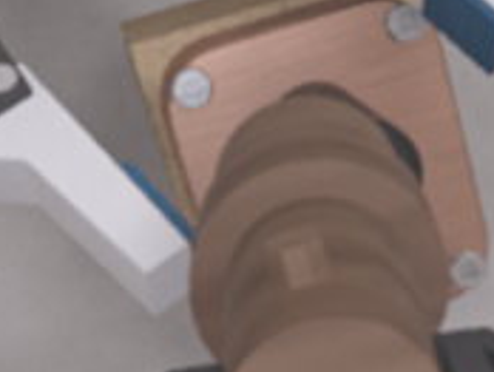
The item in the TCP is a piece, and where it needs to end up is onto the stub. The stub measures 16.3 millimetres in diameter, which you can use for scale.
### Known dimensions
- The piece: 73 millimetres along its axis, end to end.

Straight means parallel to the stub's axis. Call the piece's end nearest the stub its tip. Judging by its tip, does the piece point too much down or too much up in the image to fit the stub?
up
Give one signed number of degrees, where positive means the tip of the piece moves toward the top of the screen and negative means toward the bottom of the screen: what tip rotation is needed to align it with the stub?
-4
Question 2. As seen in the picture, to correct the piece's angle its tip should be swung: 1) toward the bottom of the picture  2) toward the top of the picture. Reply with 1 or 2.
1
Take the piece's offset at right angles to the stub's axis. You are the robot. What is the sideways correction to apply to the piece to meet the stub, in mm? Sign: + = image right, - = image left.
+10 mm
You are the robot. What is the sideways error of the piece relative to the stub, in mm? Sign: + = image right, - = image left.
-10 mm
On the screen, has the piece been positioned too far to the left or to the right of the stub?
It has been positioned too far to the left.
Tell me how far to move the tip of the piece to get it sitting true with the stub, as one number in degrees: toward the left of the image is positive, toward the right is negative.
7°
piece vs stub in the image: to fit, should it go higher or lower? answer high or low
low
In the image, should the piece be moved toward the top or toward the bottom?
Bottom
